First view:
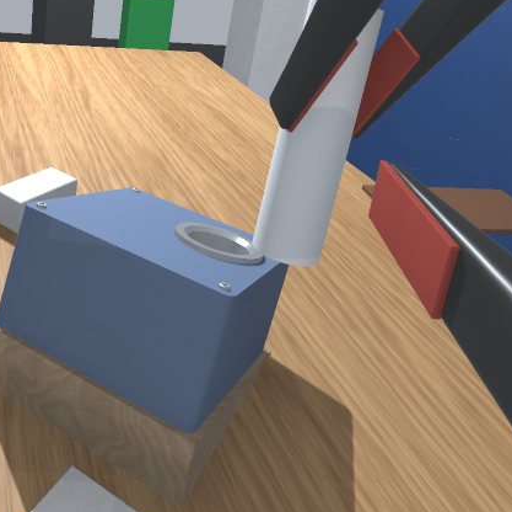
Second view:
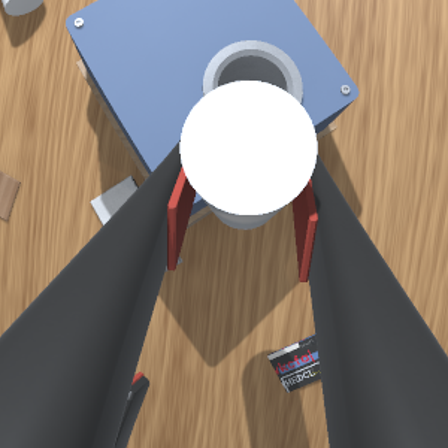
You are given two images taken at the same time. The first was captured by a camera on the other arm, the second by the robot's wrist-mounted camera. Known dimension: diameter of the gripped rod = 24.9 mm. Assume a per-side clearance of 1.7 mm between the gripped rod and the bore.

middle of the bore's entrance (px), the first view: (219, 239)
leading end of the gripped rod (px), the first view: (285, 250)
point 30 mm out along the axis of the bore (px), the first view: (238, 174)
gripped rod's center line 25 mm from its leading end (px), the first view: (301, 186)
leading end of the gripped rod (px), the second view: (244, 194)
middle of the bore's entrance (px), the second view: (253, 86)
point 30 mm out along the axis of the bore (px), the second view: (264, 58)
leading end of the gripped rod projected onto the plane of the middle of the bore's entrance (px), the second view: (240, 198)
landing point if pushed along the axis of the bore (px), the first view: (274, 286)
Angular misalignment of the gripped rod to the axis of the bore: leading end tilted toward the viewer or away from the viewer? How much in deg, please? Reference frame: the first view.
away, 5°
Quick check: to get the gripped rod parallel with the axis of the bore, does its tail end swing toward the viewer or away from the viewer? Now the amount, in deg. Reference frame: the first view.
away, 5°
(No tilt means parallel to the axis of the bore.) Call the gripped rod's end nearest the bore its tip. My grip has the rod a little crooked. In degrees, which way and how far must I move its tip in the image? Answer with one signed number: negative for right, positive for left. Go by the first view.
3°
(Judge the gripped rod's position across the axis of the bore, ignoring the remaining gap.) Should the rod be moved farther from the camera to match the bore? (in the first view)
Yes
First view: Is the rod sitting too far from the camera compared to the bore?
No
